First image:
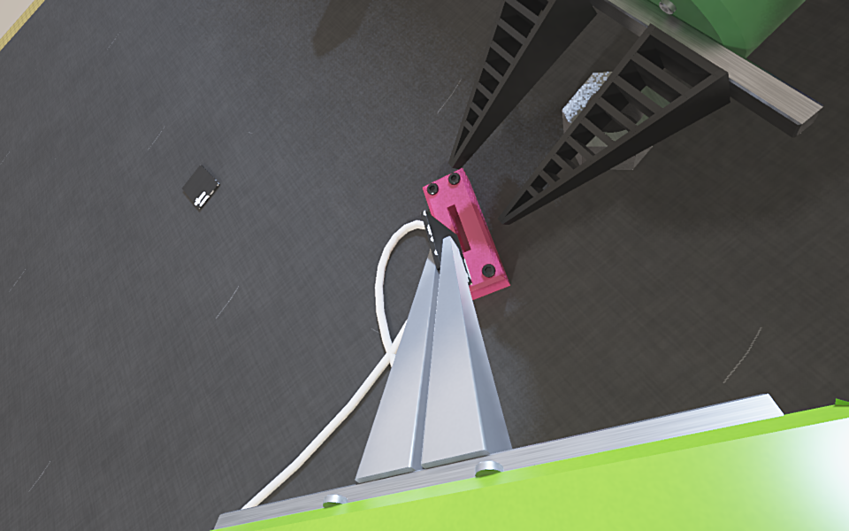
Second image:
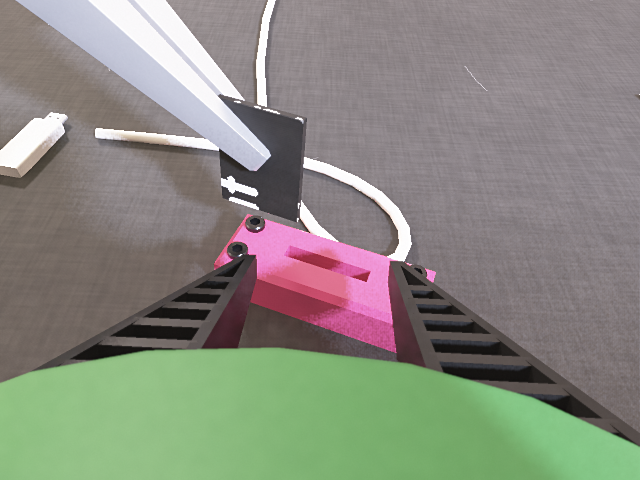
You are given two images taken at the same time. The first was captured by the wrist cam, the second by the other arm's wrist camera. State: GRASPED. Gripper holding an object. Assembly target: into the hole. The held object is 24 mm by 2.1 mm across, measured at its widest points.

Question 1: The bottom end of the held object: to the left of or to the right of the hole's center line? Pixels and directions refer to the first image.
Right
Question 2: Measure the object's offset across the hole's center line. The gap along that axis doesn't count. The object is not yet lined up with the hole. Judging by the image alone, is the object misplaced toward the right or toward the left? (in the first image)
Toward the right
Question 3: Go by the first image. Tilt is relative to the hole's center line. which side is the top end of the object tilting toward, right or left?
left
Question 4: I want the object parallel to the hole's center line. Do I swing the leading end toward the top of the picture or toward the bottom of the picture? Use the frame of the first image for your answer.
Down
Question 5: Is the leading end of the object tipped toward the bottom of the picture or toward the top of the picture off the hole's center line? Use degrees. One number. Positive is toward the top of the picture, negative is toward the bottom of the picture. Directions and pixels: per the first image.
2
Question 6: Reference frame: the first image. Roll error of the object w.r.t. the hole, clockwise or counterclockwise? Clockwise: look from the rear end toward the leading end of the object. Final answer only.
Clockwise
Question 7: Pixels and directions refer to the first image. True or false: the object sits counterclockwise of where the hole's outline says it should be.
False.
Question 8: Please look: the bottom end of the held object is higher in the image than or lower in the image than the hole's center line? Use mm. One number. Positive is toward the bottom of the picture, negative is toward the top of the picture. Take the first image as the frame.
21
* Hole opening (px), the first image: (458, 228)
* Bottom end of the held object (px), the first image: (462, 259)
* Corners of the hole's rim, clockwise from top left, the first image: (446, 207), (454, 203), (471, 249), (462, 253)
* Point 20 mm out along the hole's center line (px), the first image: (445, 211)
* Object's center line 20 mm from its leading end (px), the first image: (443, 247)
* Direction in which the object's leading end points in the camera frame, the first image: [0.46, 0.23, 0.86]
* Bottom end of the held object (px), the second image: (260, 208)
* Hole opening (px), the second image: (326, 263)
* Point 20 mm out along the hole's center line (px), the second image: (331, 216)
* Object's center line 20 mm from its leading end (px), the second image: (260, 149)
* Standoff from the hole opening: 14 mm
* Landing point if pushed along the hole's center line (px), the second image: (262, 240)
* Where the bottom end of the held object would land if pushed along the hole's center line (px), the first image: (470, 268)
